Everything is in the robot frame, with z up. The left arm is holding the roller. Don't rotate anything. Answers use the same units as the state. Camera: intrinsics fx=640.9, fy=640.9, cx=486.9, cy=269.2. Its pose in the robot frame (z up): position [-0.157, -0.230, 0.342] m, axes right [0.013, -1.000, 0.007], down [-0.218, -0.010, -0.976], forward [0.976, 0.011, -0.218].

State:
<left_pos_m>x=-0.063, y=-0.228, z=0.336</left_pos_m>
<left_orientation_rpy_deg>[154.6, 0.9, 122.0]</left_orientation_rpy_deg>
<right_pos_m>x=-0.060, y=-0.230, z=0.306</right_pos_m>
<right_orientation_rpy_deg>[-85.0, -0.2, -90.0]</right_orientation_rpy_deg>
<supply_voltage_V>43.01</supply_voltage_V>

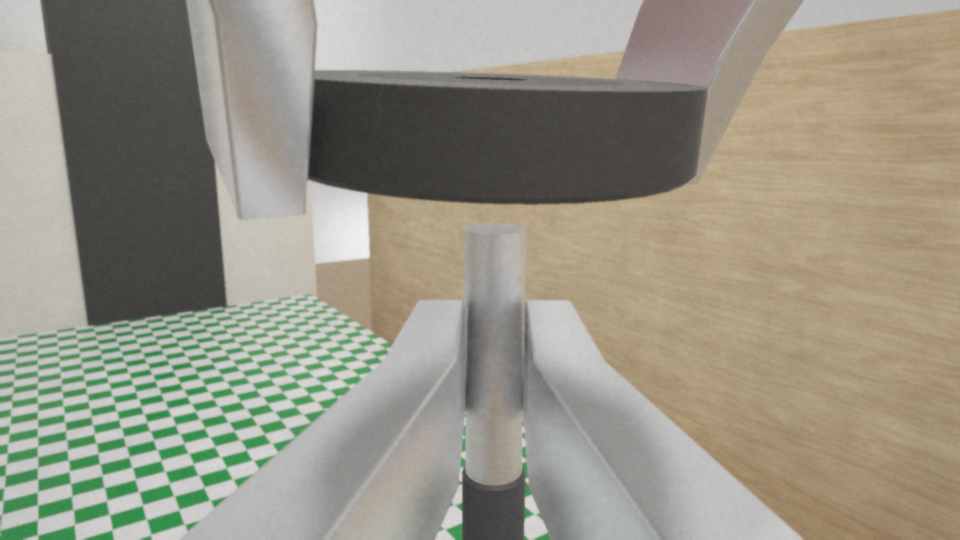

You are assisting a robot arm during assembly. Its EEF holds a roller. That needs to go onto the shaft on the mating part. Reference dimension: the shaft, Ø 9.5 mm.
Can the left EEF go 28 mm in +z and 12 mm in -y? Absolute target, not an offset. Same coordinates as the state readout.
x=-0.063, y=-0.240, z=0.364
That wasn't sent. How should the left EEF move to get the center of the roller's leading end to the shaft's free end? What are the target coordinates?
x=-0.058, y=-0.229, z=0.326
